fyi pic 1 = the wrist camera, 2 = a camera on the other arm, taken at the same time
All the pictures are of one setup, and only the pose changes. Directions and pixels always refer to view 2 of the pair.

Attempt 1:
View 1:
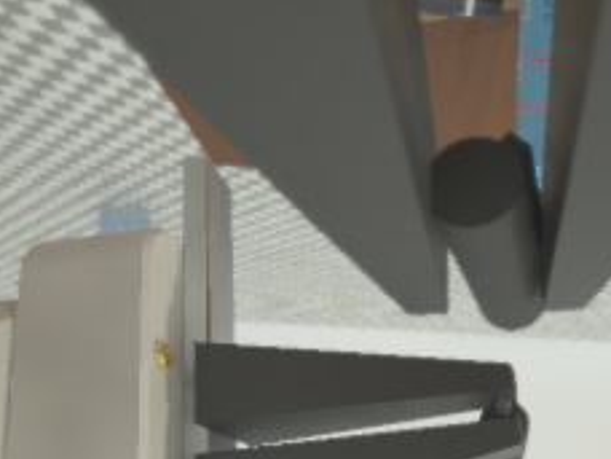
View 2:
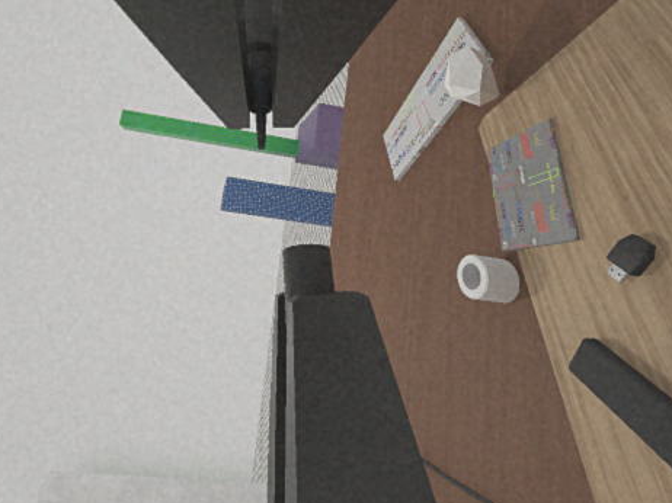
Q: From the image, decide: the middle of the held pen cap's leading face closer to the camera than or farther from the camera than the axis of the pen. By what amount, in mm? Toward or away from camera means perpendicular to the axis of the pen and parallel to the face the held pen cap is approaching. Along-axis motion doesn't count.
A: 3 mm farther

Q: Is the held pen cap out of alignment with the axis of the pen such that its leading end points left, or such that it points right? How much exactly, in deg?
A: 1° left

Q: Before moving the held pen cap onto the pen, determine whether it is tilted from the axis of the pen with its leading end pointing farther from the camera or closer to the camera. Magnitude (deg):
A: 8° farther

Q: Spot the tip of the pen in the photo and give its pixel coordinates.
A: (261, 148)

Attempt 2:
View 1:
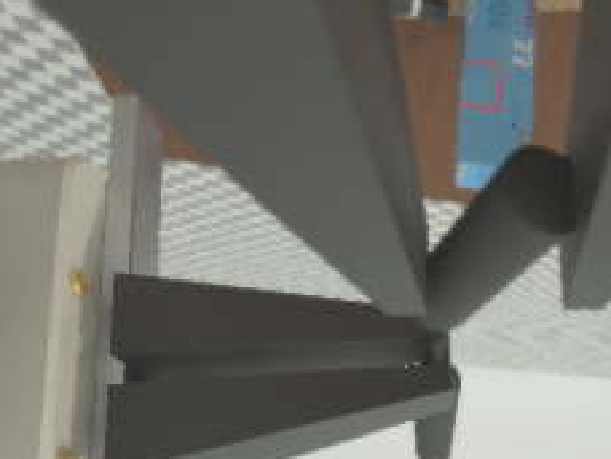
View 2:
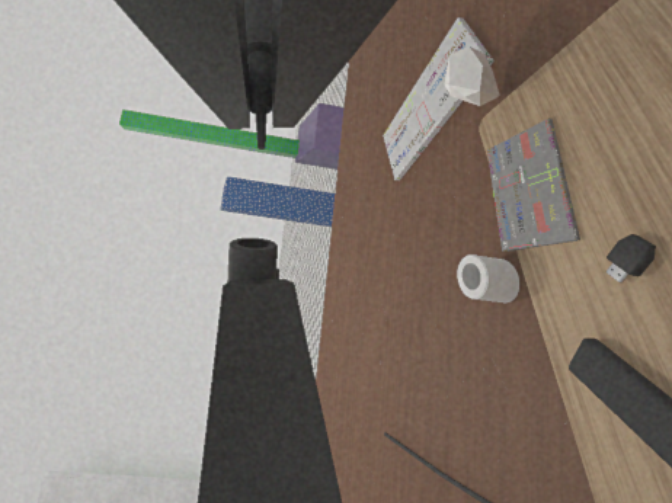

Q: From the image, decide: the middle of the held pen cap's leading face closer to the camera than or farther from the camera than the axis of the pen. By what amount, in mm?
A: 0 mm

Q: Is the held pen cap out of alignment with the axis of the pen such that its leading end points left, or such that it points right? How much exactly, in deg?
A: 4° right

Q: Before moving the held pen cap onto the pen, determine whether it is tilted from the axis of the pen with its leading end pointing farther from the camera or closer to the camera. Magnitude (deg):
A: 20° closer

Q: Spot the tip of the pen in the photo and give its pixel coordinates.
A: (261, 148)

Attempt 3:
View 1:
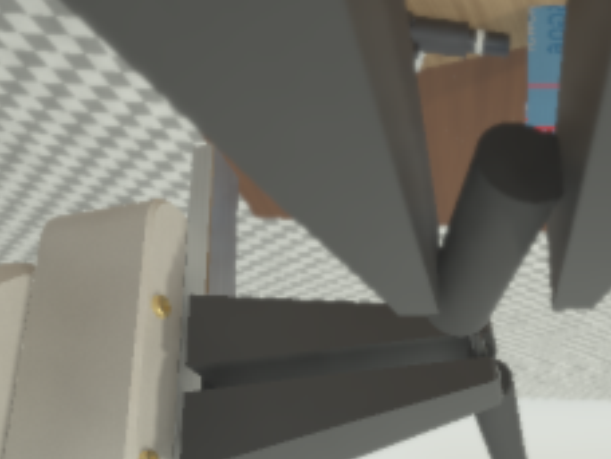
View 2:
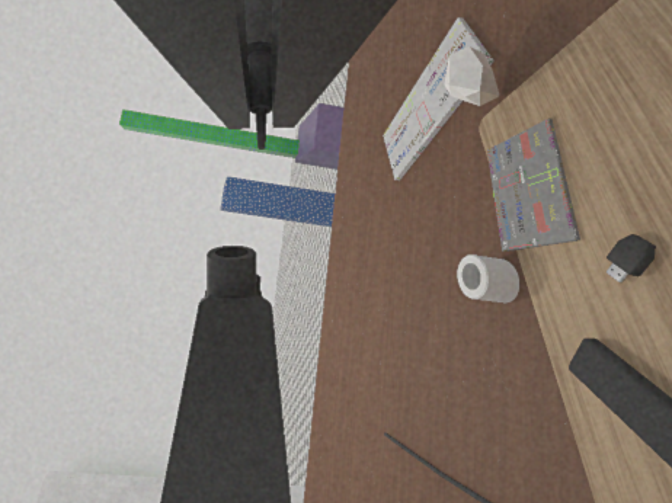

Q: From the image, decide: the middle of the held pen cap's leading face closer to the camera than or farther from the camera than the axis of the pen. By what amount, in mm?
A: 0 mm

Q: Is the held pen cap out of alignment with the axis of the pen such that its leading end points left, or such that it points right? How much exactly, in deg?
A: 1° right

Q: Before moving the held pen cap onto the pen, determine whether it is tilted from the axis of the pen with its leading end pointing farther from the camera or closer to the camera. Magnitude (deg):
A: 21° closer

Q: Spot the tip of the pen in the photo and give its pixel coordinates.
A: (261, 148)
